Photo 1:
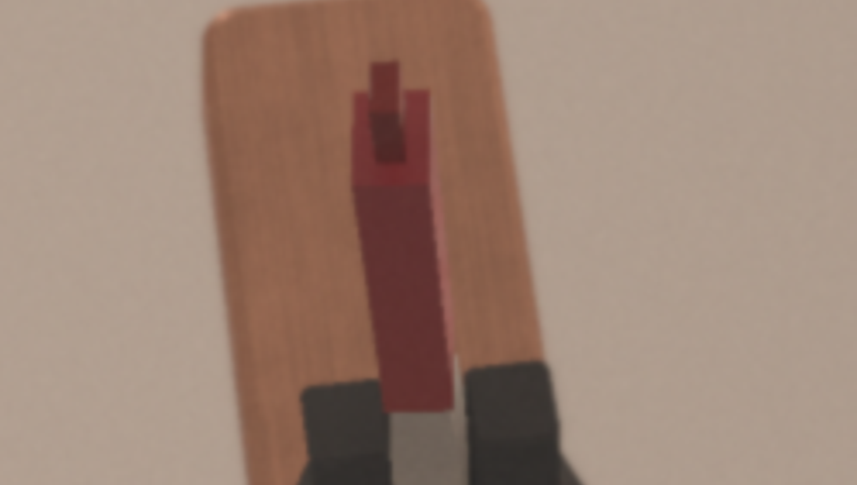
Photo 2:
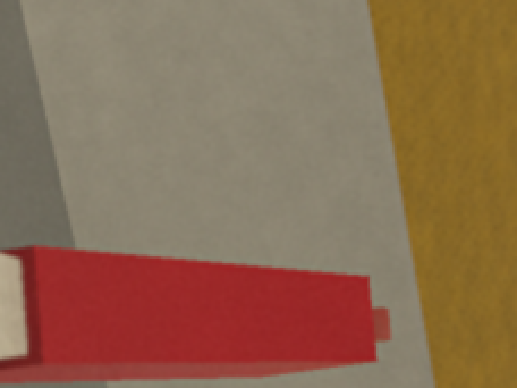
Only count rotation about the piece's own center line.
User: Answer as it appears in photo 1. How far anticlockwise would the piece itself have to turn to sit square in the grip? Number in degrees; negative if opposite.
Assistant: 8
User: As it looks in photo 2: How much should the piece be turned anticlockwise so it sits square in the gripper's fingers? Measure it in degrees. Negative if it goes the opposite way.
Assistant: -8
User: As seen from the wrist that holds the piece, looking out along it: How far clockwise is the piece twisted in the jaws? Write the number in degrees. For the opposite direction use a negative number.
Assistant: -8
